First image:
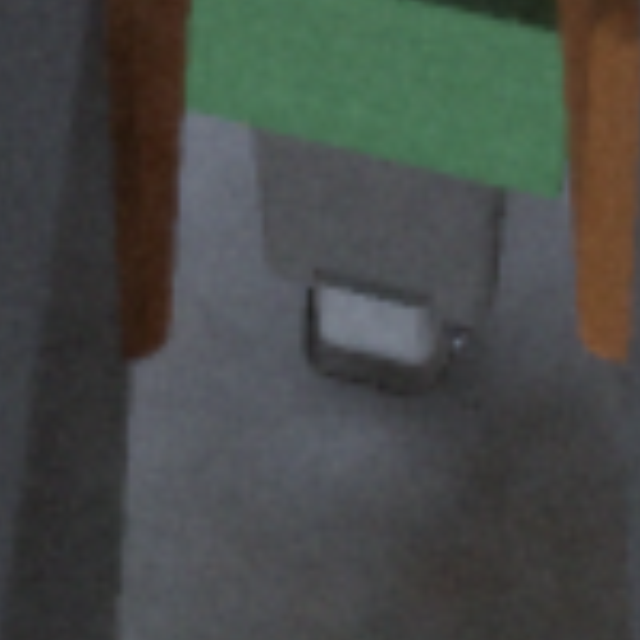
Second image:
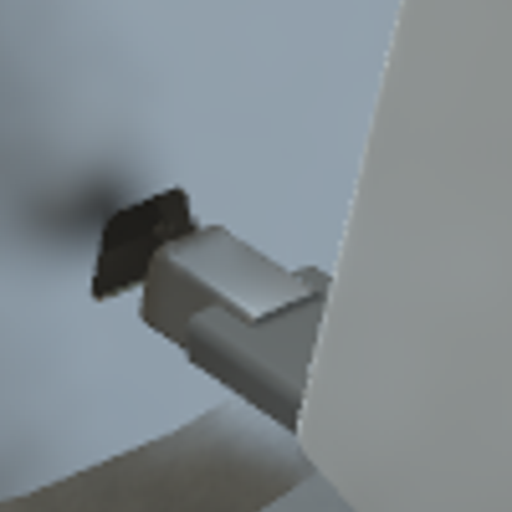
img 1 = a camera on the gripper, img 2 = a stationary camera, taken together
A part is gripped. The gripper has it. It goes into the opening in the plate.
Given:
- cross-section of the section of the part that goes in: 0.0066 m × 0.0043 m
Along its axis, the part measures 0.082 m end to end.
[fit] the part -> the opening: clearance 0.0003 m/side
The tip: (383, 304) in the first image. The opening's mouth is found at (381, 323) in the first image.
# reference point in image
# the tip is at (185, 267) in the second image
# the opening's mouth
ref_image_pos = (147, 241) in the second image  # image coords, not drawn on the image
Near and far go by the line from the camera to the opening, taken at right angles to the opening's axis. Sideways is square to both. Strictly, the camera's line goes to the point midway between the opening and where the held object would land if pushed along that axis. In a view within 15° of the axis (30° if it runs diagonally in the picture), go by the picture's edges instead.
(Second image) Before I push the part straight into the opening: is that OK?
Yes. It's lined up and straight, so push it straight in.

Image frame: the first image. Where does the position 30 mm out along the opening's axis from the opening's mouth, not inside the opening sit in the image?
(380, 95)

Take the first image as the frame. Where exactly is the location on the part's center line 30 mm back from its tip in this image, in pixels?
(380, 65)

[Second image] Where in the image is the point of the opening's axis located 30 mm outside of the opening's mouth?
(496, 482)

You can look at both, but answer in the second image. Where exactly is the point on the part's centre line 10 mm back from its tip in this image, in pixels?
(300, 346)

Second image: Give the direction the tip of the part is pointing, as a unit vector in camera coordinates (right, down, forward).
[-0.65, -0.43, 0.62]

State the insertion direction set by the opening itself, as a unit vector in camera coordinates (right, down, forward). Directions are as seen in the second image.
[-0.65, -0.43, 0.63]

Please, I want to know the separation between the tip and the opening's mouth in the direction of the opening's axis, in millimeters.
4 mm

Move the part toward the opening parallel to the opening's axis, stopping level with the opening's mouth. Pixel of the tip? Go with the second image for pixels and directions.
(145, 239)

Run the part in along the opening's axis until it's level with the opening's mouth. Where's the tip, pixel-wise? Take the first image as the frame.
(383, 327)

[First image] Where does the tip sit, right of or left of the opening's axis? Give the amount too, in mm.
0 mm

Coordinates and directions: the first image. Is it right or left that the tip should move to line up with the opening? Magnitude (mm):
0 mm
